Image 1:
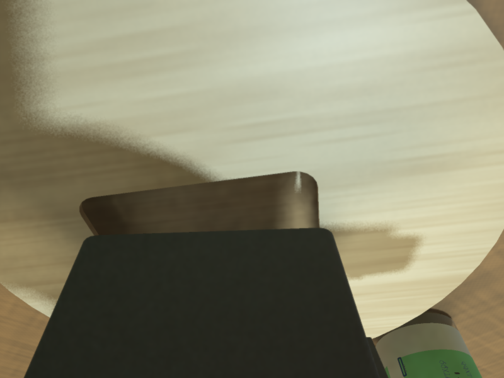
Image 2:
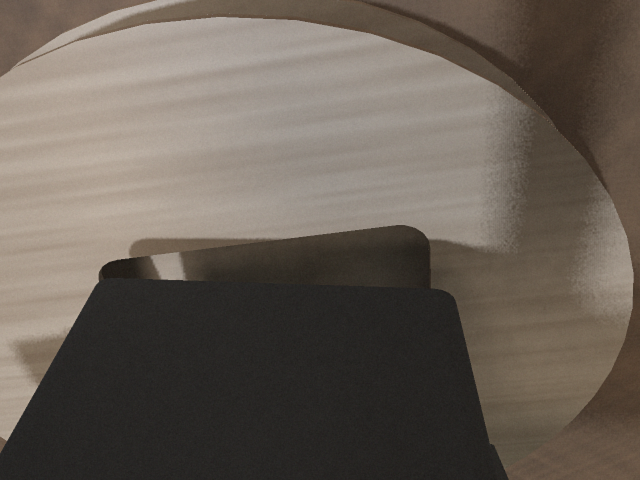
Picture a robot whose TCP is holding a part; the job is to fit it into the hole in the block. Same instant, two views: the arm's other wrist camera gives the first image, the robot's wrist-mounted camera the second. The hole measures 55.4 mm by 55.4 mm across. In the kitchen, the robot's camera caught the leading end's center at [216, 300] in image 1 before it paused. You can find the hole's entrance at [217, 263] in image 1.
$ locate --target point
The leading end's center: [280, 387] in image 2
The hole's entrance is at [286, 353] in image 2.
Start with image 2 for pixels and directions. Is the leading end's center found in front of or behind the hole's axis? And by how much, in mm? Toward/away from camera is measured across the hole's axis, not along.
2.6 mm in front
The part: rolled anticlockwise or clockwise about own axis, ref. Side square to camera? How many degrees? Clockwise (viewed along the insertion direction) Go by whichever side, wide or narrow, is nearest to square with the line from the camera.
7° anticlockwise
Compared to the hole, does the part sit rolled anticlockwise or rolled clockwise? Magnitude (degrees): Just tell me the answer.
9° clockwise
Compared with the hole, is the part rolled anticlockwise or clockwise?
clockwise
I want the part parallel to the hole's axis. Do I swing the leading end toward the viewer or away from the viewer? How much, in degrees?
1° away
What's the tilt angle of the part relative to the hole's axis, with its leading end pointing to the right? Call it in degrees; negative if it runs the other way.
3
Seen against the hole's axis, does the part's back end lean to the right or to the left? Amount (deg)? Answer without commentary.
3° left
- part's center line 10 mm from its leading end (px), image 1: [215, 338]
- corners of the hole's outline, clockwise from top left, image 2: [87, 263], [429, 220], [434, 419], [192, 440]
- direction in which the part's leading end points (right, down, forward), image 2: [0.05, -0.62, 0.78]
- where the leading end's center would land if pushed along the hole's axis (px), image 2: [283, 344]
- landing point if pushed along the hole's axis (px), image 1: [219, 270]
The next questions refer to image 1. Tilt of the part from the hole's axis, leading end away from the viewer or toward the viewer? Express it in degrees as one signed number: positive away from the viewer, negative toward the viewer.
1
